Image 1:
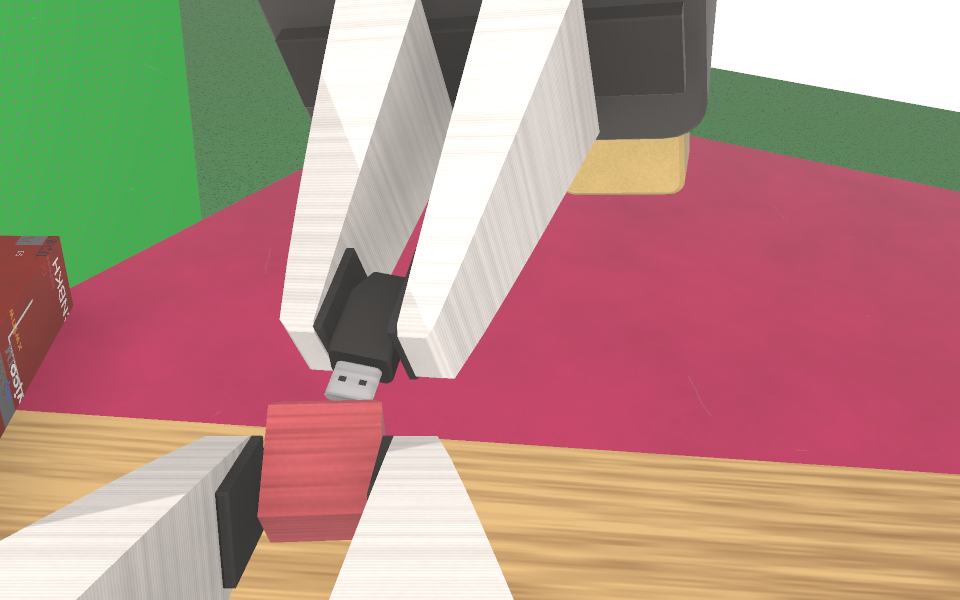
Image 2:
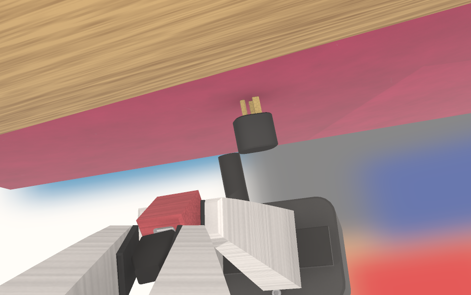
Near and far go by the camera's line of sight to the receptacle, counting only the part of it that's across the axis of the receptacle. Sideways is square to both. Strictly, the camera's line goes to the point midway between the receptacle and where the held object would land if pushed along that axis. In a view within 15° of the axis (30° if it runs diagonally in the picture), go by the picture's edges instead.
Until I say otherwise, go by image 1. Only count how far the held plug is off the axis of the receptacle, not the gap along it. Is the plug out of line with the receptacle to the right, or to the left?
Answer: right

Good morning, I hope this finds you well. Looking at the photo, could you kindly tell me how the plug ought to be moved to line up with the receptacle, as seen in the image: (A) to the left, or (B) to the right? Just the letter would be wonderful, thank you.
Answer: A

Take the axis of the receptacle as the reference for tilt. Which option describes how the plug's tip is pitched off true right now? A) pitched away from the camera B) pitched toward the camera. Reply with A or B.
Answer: B

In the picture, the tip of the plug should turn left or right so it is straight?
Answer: right

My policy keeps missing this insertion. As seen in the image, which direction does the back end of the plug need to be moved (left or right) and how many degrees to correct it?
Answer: Left, 16 degrees
